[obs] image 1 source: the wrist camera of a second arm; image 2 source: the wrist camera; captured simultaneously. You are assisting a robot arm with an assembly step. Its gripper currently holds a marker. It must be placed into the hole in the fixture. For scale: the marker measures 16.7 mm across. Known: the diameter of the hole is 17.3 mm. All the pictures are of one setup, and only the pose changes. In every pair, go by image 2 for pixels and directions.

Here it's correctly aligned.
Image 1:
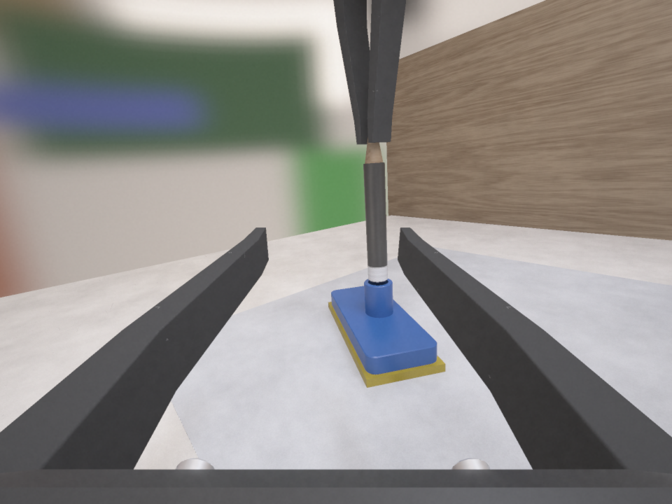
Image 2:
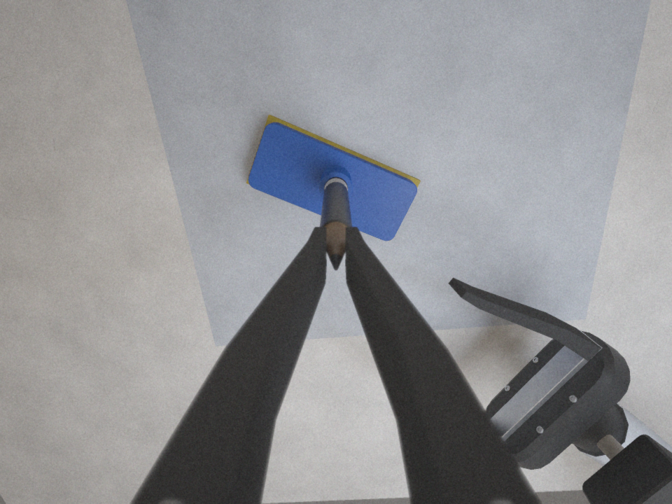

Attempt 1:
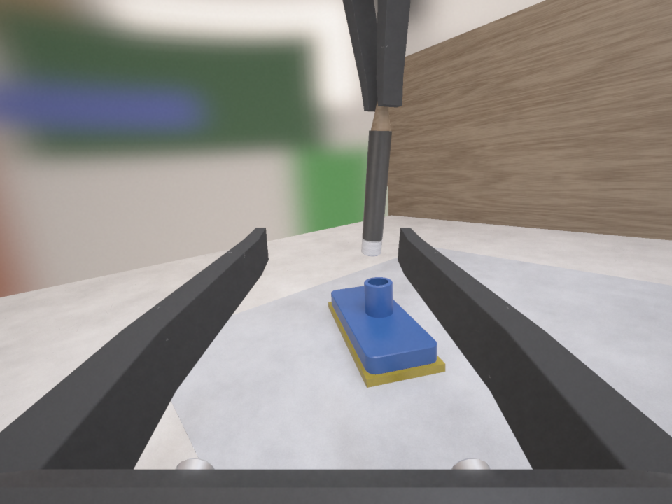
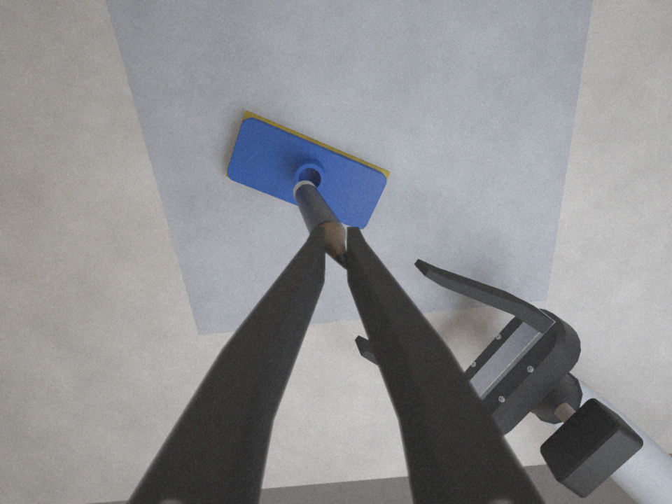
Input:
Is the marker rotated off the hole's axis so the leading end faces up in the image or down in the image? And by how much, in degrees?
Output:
down, 0.5 deg
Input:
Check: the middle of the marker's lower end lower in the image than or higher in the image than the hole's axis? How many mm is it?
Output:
lower, 4 mm

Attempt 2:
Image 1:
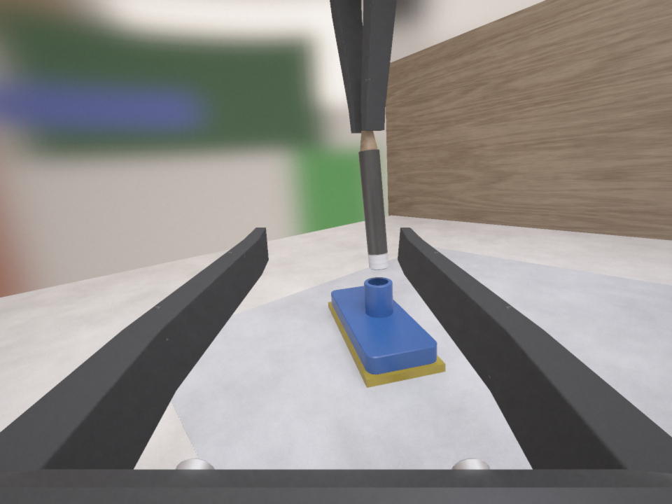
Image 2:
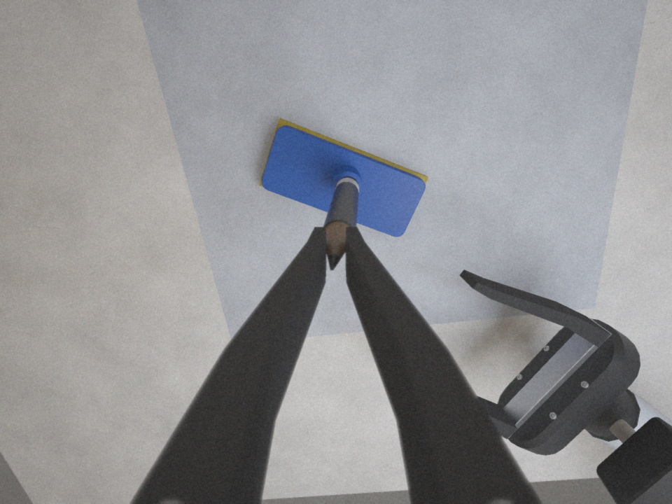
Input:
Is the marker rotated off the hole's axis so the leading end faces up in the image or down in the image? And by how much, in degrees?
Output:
up, 0.2 deg
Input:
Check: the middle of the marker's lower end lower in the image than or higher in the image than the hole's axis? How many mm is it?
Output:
higher, 2 mm

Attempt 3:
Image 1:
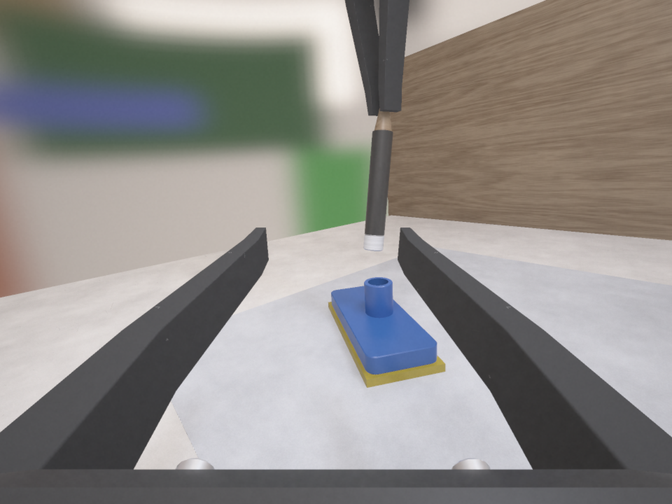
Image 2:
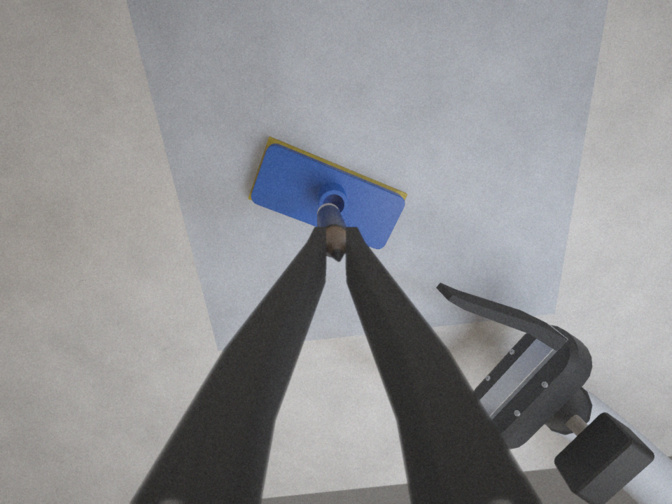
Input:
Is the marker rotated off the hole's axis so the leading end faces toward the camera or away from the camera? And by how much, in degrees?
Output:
away, 9.5 deg
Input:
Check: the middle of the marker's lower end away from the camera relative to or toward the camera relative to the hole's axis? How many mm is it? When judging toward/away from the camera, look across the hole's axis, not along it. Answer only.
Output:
toward, 1 mm

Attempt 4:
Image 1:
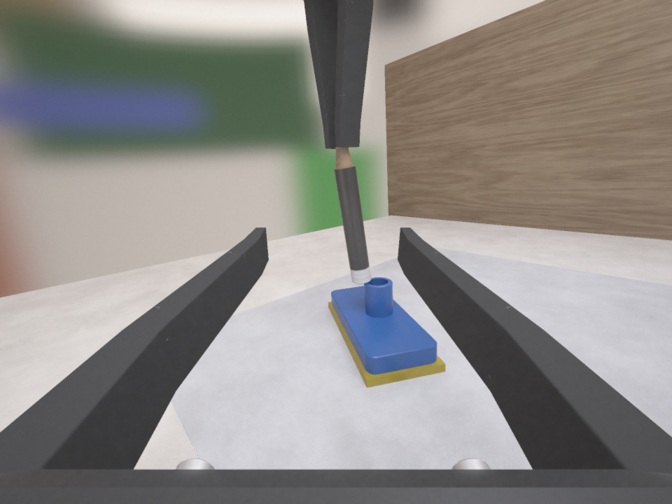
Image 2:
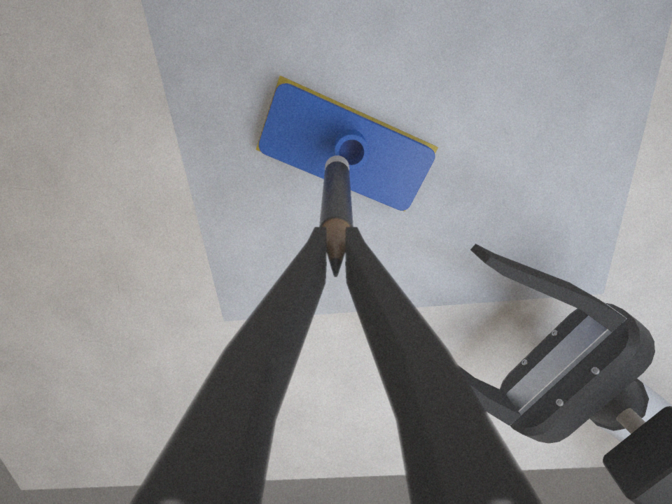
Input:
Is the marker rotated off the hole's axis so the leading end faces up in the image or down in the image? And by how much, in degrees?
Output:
up, 6.5 deg
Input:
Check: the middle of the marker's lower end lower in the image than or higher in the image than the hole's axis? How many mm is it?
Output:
lower, 10 mm

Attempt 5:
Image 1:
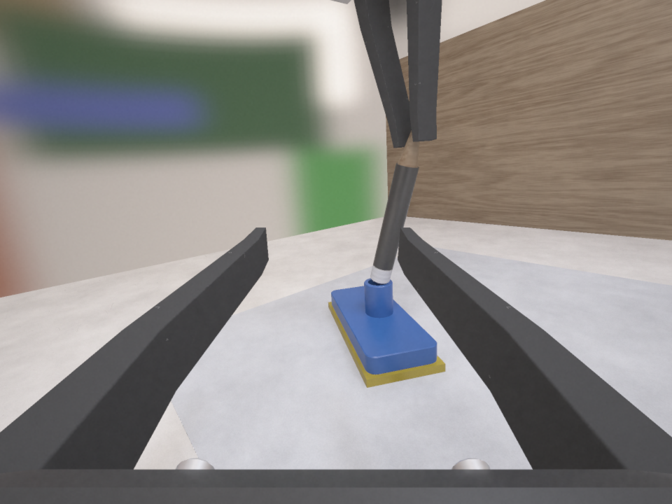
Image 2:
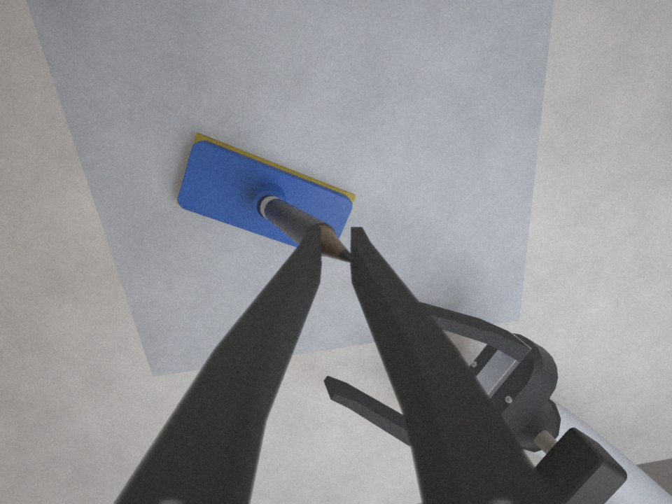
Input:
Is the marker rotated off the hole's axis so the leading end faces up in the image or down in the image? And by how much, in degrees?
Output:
down, 3.9 deg
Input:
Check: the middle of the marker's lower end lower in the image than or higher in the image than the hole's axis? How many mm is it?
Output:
0 mm
